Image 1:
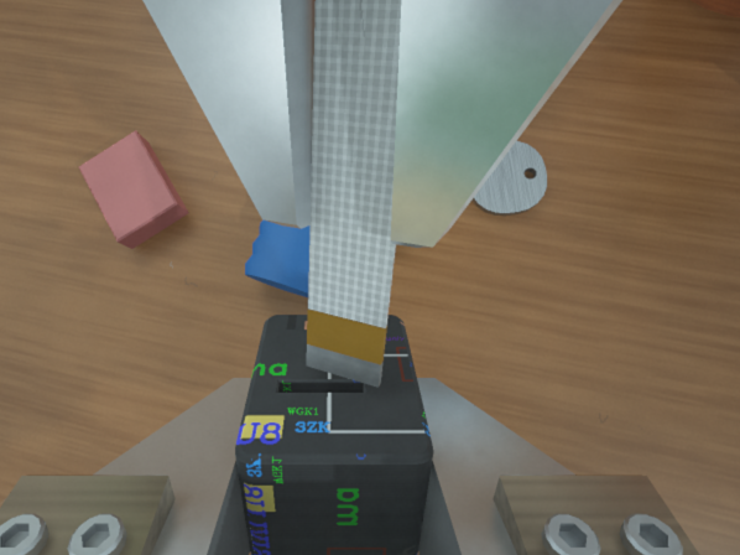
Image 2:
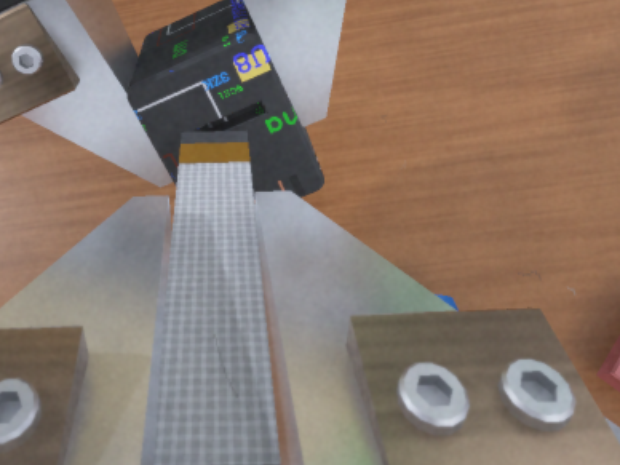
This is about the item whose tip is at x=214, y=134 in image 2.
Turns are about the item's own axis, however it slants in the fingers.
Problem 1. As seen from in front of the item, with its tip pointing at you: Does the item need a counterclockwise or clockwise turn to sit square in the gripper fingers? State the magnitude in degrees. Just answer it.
0 degrees
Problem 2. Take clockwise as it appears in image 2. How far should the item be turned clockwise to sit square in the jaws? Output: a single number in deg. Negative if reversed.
0
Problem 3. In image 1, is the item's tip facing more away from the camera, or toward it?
Away
